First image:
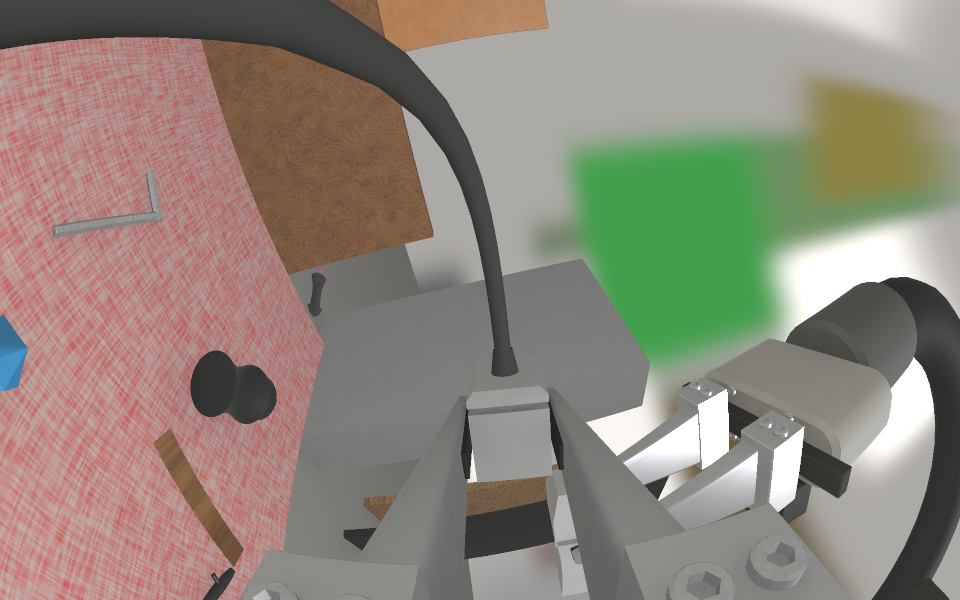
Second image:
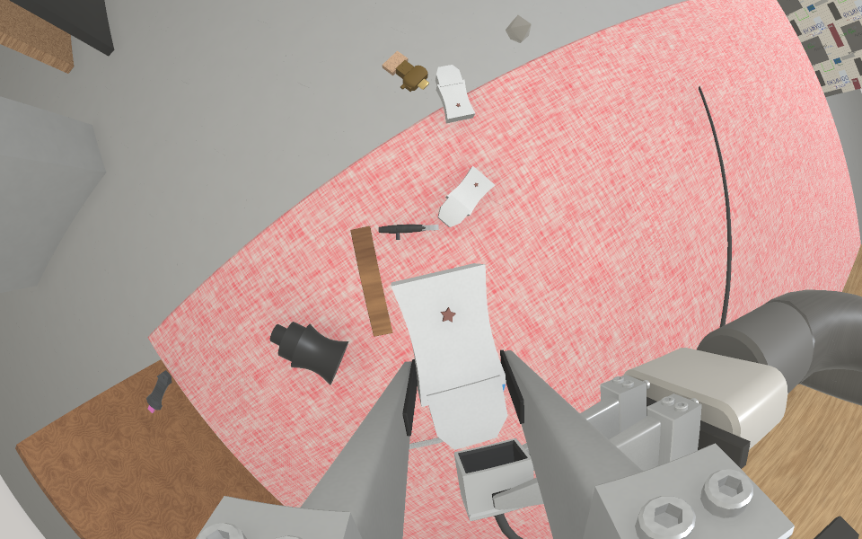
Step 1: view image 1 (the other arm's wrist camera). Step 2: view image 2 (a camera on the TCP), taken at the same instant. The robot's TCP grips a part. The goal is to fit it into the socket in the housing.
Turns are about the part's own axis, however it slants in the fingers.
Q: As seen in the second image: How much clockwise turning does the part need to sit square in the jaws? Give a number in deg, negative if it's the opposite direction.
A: 10
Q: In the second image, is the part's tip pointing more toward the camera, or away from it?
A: away
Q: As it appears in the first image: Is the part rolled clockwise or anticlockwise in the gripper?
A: clockwise
